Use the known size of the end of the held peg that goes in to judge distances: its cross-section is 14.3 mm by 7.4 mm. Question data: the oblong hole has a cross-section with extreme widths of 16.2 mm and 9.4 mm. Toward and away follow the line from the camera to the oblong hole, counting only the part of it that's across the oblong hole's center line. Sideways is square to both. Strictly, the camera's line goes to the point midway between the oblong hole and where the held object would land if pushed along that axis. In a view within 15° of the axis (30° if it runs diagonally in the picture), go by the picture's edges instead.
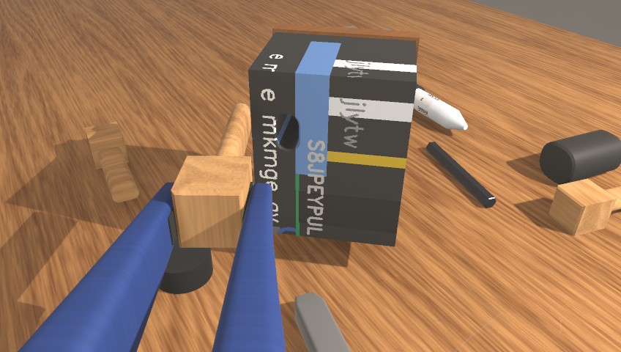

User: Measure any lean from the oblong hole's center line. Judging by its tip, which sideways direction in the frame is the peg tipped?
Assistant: Left
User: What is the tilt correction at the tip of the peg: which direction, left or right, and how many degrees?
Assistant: Right, 7°
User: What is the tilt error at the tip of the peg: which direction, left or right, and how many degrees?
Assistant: Left, 7°
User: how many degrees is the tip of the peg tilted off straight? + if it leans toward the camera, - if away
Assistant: -7°
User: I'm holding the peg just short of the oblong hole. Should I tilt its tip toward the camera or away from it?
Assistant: Toward the camera.
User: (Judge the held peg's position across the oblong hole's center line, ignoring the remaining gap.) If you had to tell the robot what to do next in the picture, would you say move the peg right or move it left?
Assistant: I'd say move it right.
